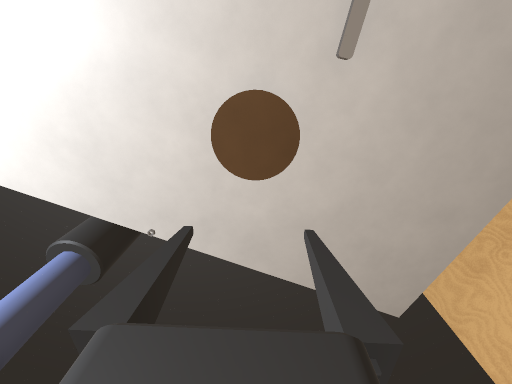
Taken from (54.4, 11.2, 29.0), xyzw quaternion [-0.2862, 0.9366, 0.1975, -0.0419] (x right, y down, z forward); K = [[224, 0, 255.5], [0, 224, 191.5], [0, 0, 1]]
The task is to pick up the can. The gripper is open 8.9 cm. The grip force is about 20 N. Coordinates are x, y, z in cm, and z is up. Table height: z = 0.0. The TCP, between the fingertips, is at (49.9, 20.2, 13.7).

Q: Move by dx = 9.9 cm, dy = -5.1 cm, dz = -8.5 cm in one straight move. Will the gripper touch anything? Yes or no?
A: Yes

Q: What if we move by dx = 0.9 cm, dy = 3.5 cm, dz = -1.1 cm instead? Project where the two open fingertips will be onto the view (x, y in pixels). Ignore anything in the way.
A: (170, 245) and (269, 248)

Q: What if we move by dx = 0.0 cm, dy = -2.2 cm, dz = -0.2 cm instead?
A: (207, 207) and (321, 211)

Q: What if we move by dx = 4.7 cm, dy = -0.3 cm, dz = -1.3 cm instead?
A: (148, 190) and (257, 193)

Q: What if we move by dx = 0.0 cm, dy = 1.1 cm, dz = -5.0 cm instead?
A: (202, 210) and (289, 212)

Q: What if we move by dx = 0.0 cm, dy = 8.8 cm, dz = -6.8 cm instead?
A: (176, 249) and (249, 251)

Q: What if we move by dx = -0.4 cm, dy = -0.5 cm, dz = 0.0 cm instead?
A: (199, 227) and (311, 231)

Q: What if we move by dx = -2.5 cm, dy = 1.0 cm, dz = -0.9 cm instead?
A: (216, 245) and (317, 248)

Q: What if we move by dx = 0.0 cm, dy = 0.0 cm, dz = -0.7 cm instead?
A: (195, 224) and (302, 228)
